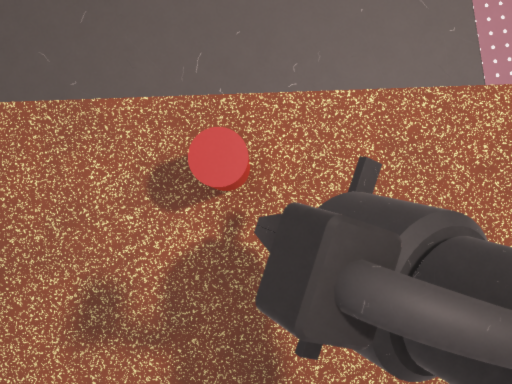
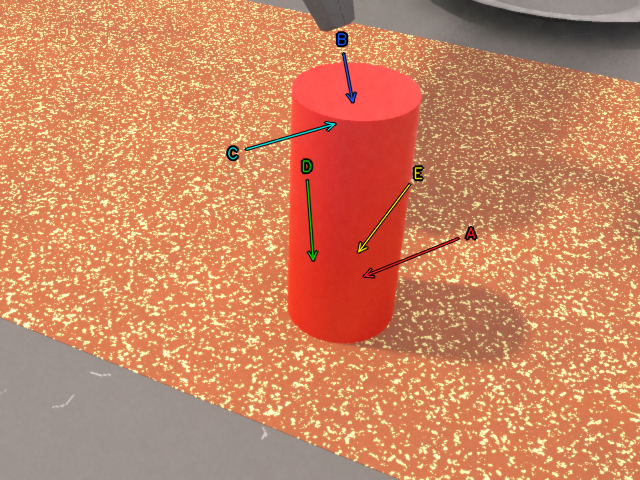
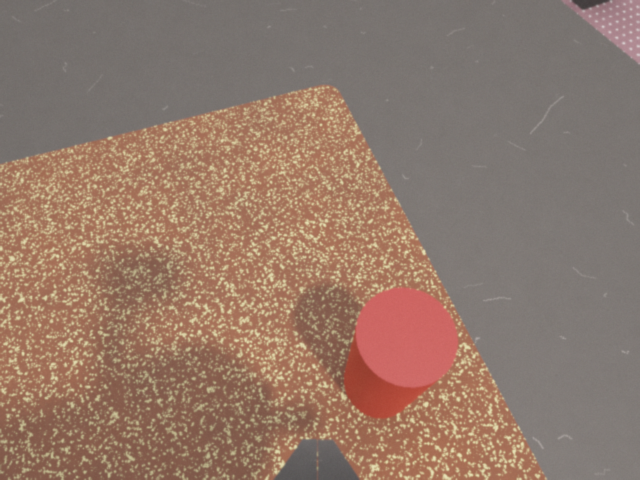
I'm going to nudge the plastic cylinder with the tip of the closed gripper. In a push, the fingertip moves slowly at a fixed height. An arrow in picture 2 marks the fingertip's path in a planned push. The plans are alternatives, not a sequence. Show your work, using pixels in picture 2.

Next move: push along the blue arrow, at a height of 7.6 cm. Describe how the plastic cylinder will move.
Center of mass: (347, 208)
Path: (343, 53) to (352, 101)
The push is 7.6 cm up, and the edge of the base is 1.9 cm past the center of mass.
Tipping takes table friction over about 0.2, and most tables have more.
Answer: It starts to tip over.

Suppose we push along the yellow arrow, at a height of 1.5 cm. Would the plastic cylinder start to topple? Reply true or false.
Center of mass: (347, 208)
Path: (409, 184) to (358, 251)
The push is 1.5 cm up, and the edge of the base is 1.9 cm past the center of mass.
Tipping takes table friction over about 1.3, and most tables have less.
Answer: false
